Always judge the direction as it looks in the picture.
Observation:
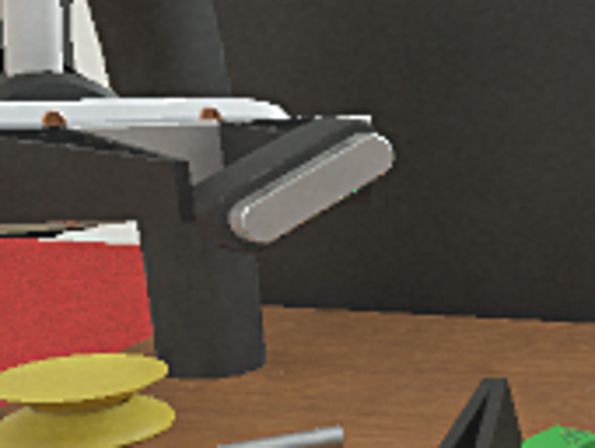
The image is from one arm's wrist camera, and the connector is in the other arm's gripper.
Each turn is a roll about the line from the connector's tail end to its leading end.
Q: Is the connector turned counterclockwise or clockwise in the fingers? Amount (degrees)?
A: counterclockwise, 25°
